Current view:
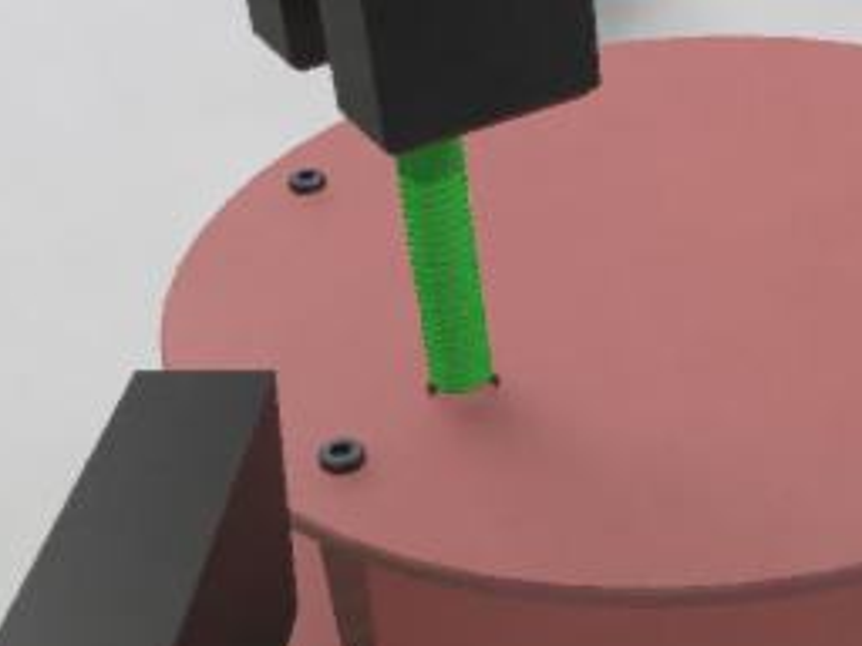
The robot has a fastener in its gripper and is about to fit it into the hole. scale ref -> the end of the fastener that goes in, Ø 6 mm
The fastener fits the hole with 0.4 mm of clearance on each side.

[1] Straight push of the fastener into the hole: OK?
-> Yes. It's lined up and straight, so push it straight in.
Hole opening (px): (463, 385)
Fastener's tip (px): (462, 376)
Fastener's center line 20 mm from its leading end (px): (433, 181)
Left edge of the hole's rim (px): (426, 390)
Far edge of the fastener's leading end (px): (459, 359)
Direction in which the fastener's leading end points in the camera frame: [0.07, 0.80, 0.60]
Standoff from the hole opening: 1.0 mm
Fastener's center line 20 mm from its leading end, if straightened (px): (433, 181)
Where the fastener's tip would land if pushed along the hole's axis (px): (463, 385)
